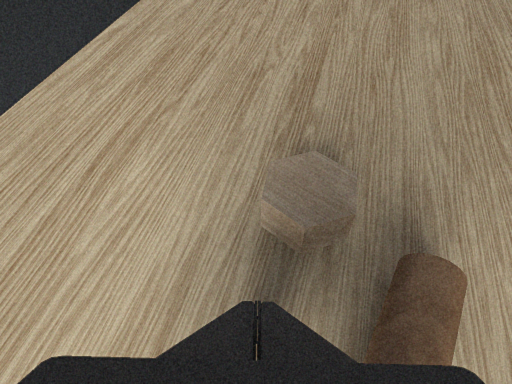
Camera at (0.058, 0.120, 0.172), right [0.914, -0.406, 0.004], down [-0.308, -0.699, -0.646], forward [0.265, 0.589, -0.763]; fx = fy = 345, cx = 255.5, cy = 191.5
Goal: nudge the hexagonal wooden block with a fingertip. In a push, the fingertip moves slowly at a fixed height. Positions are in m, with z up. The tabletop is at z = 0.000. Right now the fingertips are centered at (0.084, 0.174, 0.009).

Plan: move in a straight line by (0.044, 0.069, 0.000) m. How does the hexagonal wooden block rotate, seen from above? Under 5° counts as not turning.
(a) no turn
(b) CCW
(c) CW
c

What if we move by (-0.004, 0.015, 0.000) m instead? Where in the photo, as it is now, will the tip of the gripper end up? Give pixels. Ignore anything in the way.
(237, 293)
